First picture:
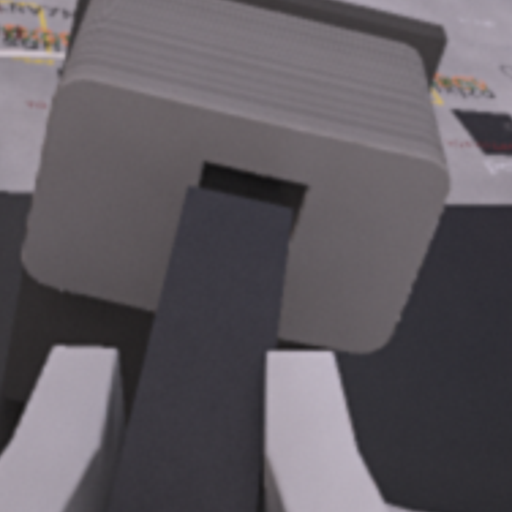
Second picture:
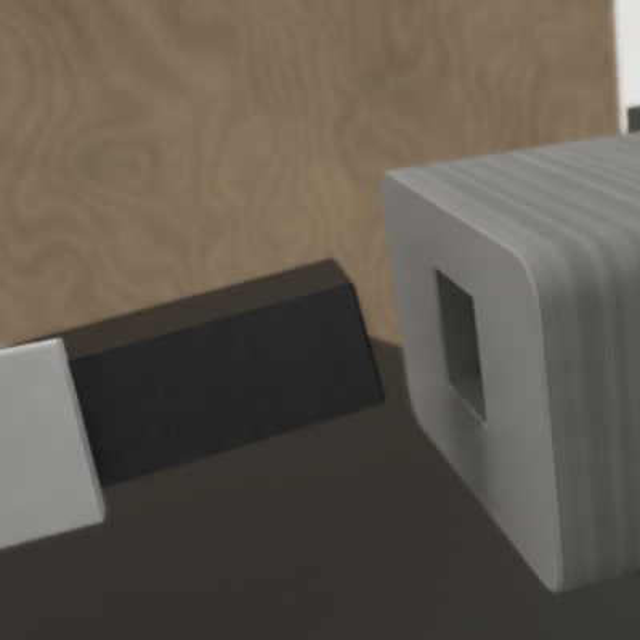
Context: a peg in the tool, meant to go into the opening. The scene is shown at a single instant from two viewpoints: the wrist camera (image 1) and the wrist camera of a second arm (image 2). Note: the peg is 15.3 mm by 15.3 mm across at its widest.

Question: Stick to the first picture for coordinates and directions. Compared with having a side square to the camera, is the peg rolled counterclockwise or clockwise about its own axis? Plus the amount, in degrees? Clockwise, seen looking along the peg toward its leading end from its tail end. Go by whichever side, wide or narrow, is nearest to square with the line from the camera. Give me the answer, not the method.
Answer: 2 deg clockwise
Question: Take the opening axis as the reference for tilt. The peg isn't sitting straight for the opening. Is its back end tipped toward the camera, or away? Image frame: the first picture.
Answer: Away
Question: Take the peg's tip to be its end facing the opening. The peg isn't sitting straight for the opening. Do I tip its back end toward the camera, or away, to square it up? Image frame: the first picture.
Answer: Toward
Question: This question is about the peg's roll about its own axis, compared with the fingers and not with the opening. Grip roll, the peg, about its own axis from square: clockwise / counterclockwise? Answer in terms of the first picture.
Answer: Clockwise
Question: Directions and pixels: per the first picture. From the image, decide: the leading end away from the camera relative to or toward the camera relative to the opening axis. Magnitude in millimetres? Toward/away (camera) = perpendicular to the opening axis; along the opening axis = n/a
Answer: 4.5 mm toward
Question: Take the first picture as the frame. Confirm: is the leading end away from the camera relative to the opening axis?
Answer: No
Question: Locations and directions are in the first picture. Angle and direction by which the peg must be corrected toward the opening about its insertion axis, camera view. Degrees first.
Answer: 3° clockwise
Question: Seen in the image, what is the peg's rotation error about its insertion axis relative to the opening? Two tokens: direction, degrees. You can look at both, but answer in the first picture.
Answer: anticlockwise 3
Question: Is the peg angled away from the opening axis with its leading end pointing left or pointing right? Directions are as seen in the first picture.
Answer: Right
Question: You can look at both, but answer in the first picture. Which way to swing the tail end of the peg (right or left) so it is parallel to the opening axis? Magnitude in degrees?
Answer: 4 deg right
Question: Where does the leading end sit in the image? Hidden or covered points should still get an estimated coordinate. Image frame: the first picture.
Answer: [231, 235]
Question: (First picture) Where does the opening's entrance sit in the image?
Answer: [243, 218]
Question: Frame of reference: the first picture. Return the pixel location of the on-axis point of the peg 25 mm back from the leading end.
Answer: [208, 355]
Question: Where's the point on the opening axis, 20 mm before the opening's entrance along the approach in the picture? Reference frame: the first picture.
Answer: [239, 294]
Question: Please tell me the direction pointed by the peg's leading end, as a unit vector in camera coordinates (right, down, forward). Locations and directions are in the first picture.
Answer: [0.08, -0.43, 0.90]
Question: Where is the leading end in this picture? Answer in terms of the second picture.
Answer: [360, 327]
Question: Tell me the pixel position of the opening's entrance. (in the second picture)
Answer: [458, 345]
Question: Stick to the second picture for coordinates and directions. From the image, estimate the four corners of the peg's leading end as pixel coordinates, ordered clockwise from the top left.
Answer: [336, 261], [354, 284], [385, 397], [365, 364]
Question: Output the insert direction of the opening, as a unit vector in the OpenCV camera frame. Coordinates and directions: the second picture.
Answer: [0.93, -0.22, 0.31]
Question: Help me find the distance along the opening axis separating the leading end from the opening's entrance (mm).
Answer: 11.6
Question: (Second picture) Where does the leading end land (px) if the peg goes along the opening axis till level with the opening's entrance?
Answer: [449, 309]
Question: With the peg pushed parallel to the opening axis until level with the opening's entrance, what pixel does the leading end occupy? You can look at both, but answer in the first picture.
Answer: [234, 193]
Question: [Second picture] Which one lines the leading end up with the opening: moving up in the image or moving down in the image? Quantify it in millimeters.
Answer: 4.7 mm down
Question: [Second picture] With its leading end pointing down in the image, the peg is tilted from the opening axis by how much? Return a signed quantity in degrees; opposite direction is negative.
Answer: -5
